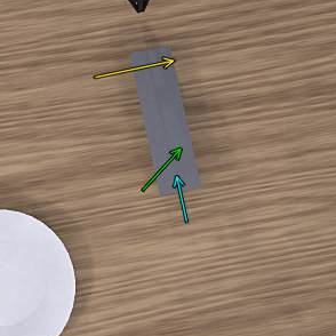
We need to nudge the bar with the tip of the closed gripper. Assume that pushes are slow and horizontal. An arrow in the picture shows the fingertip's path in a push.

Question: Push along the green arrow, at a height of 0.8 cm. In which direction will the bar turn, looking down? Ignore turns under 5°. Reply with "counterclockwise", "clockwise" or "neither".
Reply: counterclockwise
